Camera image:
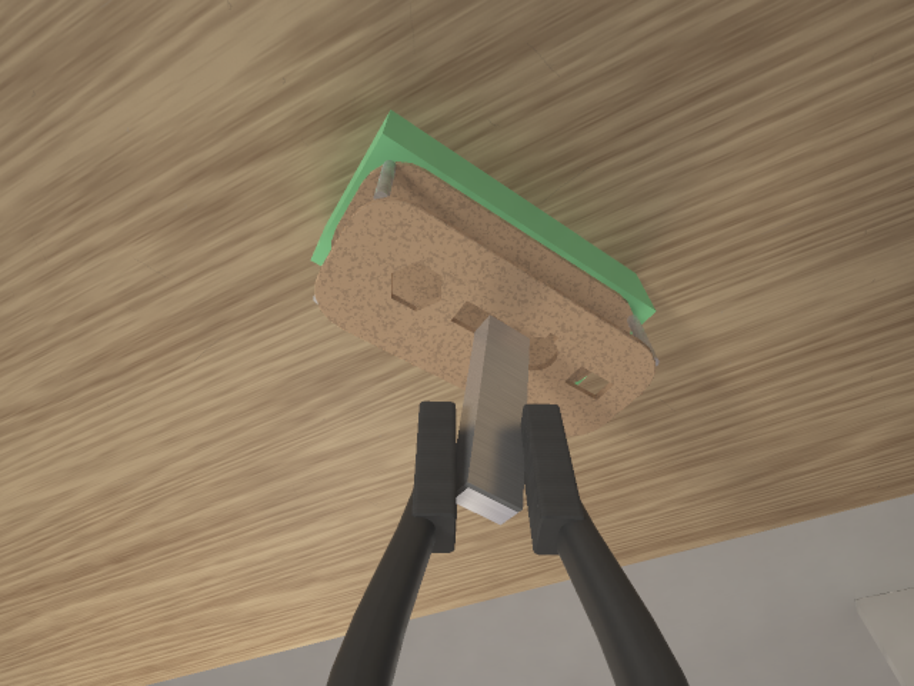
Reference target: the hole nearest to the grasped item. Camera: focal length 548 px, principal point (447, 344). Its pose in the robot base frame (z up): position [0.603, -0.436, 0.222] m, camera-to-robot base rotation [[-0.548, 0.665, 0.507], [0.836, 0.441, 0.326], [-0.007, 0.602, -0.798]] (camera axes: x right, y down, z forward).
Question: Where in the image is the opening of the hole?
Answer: (479, 322)
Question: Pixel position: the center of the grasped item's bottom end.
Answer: (502, 333)
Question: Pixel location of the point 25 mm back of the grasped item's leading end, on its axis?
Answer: (497, 381)
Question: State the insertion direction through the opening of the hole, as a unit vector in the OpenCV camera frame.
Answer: [0.01, -0.60, 0.80]
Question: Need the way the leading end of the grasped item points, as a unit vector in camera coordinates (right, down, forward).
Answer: [0.14, -0.64, 0.76]
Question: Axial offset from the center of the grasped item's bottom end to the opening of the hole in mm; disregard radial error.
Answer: 6.5 mm
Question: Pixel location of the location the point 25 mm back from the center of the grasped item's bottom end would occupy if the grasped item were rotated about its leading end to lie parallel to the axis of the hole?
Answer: (508, 379)
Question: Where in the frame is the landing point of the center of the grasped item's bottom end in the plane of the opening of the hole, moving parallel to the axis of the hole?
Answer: (501, 323)
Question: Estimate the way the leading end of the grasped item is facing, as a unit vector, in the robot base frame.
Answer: [-0.12, 0.08, -0.99]
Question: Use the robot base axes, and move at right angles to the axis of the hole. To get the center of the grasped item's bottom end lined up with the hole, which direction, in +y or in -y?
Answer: -y
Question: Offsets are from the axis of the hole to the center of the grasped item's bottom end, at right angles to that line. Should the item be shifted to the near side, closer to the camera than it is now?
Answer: Yes
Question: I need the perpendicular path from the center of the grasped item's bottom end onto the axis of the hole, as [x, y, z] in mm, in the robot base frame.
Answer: [4.0, -7.0, 0.0]
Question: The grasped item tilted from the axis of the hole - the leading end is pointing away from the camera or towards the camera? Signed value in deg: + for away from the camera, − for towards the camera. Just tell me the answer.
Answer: -2
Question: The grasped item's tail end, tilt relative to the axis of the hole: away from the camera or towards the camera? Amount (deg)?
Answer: 2° away
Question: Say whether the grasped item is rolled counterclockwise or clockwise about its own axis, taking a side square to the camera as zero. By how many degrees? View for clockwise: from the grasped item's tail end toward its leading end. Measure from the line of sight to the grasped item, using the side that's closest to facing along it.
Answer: 31° clockwise
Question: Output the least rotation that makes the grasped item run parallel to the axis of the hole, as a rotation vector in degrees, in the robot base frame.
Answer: [-5, -7, 0]
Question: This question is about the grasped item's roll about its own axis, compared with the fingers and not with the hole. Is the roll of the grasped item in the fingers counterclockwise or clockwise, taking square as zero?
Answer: Clockwise
